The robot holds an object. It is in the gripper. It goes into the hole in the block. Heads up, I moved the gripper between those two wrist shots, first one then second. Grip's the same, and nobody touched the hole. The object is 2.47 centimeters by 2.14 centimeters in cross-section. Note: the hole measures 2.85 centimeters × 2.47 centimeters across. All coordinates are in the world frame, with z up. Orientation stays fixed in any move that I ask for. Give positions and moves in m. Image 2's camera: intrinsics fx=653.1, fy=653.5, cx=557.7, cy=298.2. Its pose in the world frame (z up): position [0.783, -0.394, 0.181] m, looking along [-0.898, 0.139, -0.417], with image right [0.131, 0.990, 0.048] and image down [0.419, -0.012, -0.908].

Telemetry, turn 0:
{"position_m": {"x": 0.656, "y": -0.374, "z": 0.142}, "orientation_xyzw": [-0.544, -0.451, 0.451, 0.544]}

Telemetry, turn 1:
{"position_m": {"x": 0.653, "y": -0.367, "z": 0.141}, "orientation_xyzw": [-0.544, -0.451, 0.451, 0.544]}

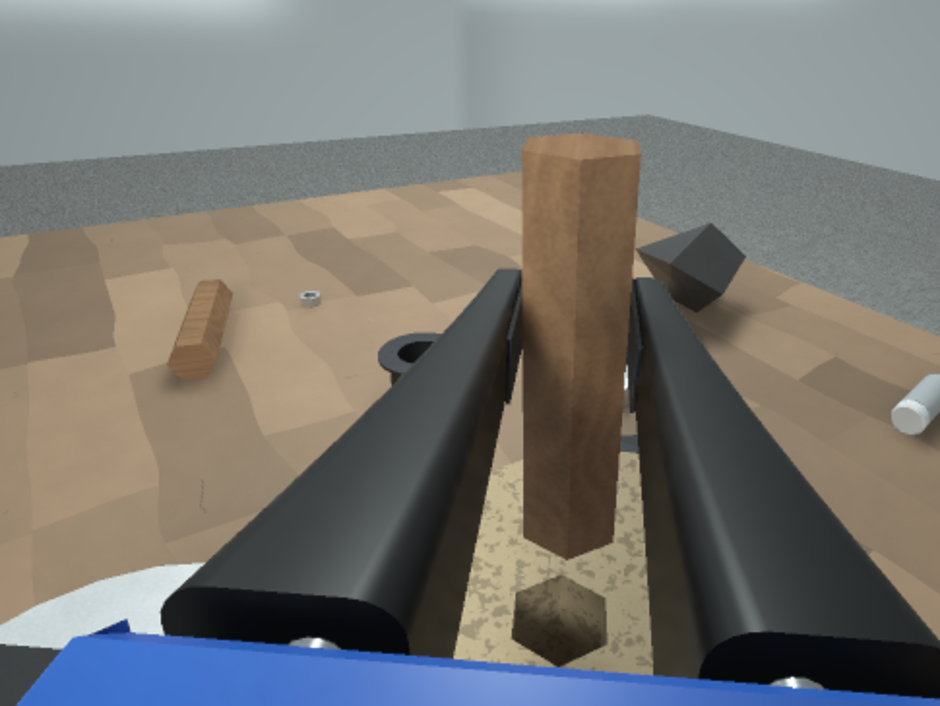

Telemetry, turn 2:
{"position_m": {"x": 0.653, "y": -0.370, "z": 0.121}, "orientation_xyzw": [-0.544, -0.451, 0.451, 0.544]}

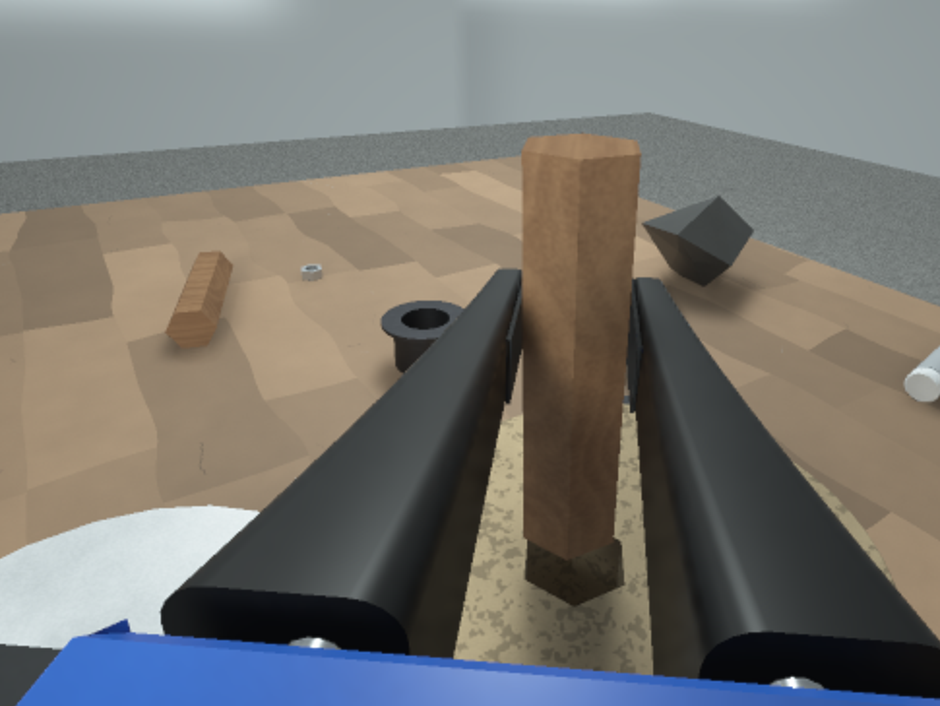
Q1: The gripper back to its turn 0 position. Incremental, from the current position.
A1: {"x": 0.003, "y": -0.004, "z": 0.021}
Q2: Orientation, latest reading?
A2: [-0.544, -0.451, 0.451, 0.544]
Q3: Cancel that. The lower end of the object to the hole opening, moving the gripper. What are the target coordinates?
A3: {"x": 0.653, "y": -0.368, "z": 0.109}
